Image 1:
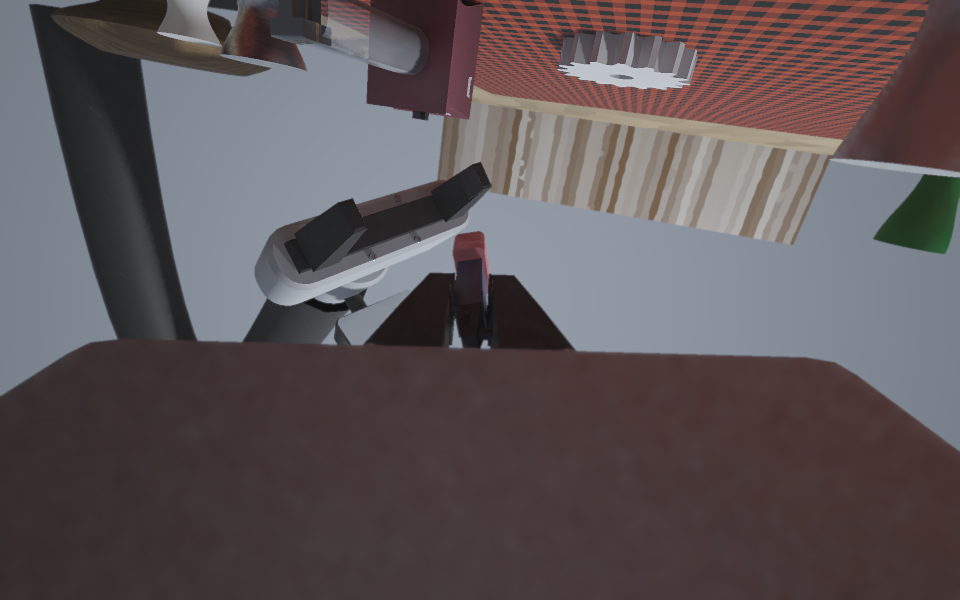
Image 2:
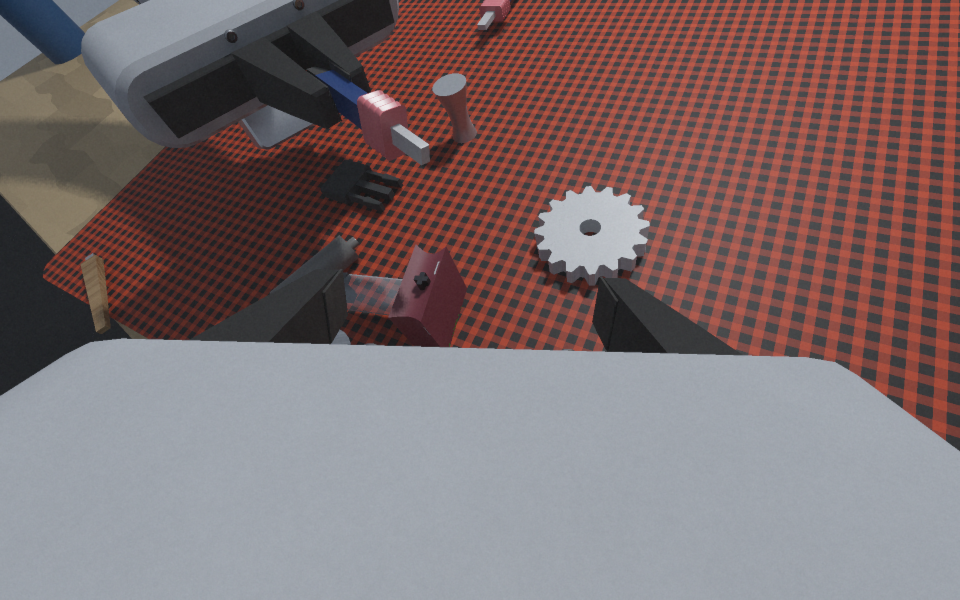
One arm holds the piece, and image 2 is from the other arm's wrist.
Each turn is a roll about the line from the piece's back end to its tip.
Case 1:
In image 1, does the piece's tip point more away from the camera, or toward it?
away
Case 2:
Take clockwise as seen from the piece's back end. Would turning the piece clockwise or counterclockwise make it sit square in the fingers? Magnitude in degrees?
10 deg clockwise
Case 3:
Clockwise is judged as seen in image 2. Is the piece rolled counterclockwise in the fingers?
no
